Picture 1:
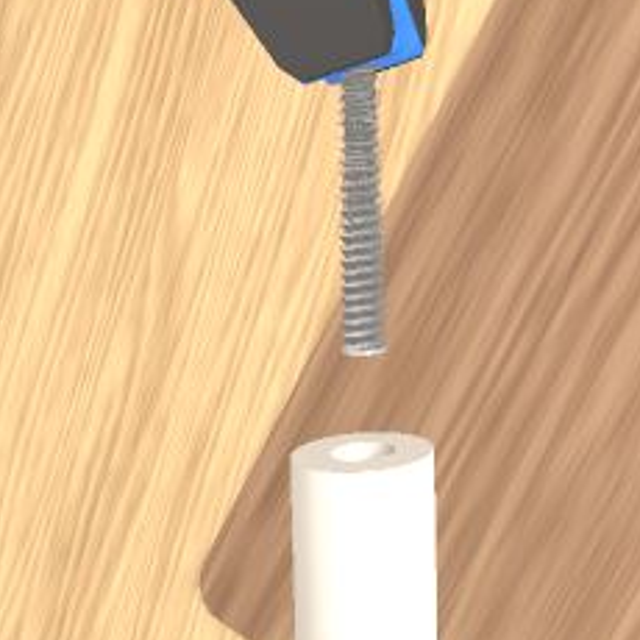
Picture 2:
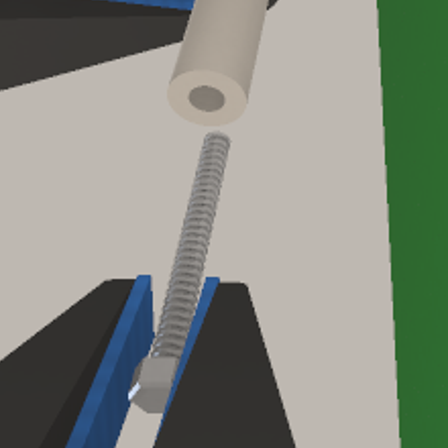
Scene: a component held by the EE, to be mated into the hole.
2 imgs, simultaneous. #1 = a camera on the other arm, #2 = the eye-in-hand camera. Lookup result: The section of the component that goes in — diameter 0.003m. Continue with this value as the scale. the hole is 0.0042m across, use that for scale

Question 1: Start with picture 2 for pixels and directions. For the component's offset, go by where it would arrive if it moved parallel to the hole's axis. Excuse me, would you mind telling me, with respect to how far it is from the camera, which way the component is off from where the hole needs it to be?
Too near the camera
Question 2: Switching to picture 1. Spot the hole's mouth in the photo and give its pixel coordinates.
(362, 451)
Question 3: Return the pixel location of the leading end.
(364, 352)
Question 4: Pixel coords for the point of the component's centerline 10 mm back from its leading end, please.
(361, 202)
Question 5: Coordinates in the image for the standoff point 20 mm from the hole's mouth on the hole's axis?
(355, 144)
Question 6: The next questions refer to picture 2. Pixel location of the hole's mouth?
(206, 98)
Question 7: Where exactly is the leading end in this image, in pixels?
(217, 139)
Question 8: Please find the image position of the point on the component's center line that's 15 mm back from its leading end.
(188, 266)
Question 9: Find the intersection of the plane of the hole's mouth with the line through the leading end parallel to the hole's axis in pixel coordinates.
(227, 97)
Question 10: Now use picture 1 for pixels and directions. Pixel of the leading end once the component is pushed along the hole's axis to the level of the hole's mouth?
(366, 441)
